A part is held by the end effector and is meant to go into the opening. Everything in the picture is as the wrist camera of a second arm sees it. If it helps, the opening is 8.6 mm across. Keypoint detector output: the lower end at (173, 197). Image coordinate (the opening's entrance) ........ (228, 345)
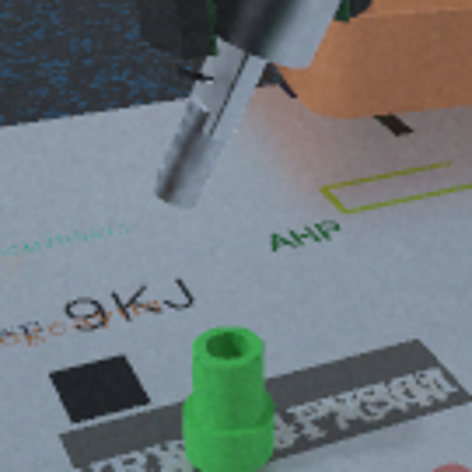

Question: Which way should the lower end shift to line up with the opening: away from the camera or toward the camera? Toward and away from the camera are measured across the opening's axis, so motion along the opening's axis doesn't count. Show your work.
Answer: Lower end at (173, 197), opening at (228, 345)
Gap along the axis ≈ 36.7 mm
Pushed straight in, it lands at (180, 374)
Its miss has a component of 26.9 px toward the camera
Scale that way ≈ 3.23 px/mm
Offset = 26.9 / 3.23 = 8.3 mm
Answer: away
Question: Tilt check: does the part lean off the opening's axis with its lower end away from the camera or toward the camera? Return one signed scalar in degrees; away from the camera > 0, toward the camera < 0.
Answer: -6
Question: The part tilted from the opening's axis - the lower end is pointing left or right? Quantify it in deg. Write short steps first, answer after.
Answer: Lower end at (173, 197)
30 mm back along its center line: (247, 35)
If it were straight, that would be at (166, 24)
The difference has a component of 80.8 px right
At about 6.51 px/mm, that's 80.8 / 6.51 = 12.4 mm
Its rear end leans asin(12.4 / 30) = 24° that way, so its lower end points left
Answer: left, 24 degrees
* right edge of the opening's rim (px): (251, 344)
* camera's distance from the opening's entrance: 22.8 cm
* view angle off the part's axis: 69 degrees
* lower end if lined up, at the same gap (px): (226, 172)
